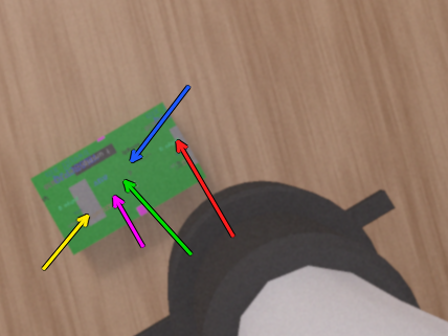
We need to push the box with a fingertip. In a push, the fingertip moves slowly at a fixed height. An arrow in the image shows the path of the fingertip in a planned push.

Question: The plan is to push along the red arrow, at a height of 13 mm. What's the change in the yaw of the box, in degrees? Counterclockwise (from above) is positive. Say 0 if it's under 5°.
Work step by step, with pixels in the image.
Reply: The push goes from (232, 235) to (178, 141).
In the image, it goes mostly up.
The center of mass is at (120, 176).
The push's line passes right of the center of mass.
Pushing up, right of the center of mass, turns it counterclockwise.
Answer: 30
